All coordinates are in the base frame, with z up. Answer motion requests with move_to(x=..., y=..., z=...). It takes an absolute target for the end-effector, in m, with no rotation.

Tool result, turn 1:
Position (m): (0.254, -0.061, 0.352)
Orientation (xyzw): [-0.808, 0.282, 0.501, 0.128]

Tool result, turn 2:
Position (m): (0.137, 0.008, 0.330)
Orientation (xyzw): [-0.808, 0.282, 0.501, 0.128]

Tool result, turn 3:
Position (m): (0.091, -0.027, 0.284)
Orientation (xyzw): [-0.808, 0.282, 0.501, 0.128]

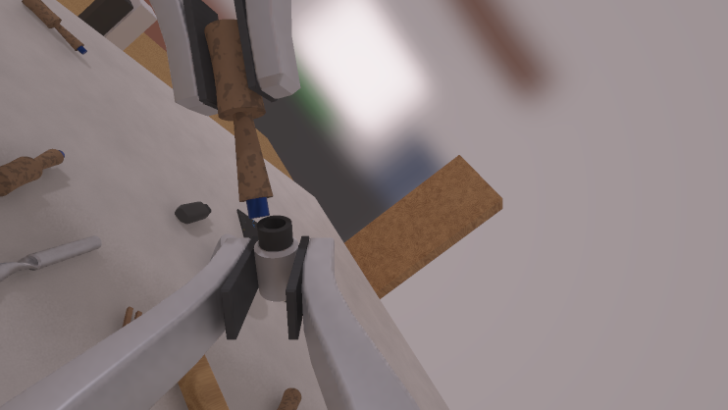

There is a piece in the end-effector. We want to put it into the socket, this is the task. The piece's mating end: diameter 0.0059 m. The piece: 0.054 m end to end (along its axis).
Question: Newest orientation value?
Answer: [-0.808, 0.282, 0.501, 0.128]
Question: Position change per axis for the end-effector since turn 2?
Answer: (-0.046, -0.035, -0.046)
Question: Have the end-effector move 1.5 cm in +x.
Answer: move_to(x=0.106, y=-0.027, z=0.284)
